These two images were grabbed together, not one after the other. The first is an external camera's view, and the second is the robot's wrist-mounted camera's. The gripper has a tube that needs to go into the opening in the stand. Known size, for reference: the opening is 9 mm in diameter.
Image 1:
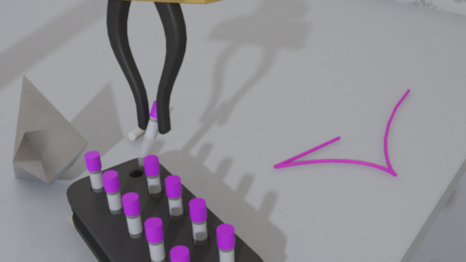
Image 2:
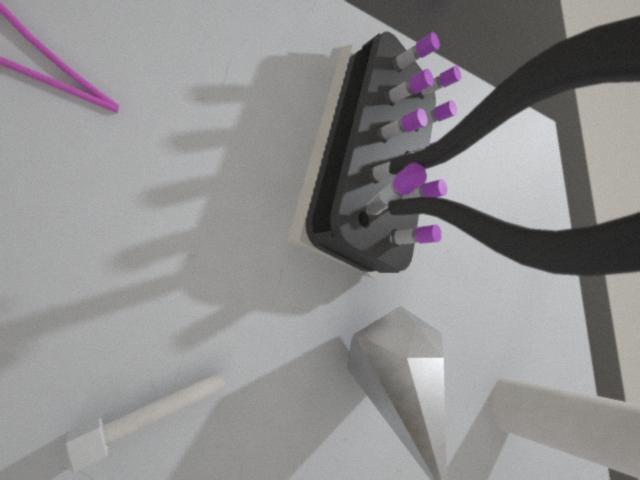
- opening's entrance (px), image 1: (136, 173)
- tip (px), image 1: (140, 168)
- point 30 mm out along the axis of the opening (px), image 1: (130, 137)
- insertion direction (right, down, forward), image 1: [0.03, 0.85, 0.53]
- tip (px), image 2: (368, 212)
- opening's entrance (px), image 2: (364, 218)
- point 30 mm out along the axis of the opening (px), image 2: (411, 210)
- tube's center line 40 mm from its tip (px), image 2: (404, 183)
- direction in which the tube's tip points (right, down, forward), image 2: [-0.24, 0.22, 0.95]
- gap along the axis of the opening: 4.3 mm
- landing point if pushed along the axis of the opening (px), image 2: (362, 213)
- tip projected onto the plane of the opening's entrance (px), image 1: (141, 173)

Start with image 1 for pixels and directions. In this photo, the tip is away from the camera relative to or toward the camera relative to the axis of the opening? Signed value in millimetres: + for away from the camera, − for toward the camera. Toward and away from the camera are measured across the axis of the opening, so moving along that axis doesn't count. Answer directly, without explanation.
-0.8

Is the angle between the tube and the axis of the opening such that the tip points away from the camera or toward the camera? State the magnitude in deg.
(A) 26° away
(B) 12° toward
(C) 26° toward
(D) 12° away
B

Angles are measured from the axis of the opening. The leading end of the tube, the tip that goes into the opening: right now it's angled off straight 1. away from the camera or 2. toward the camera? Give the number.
2

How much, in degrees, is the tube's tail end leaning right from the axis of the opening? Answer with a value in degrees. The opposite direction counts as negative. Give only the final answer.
24

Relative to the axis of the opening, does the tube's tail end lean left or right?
right
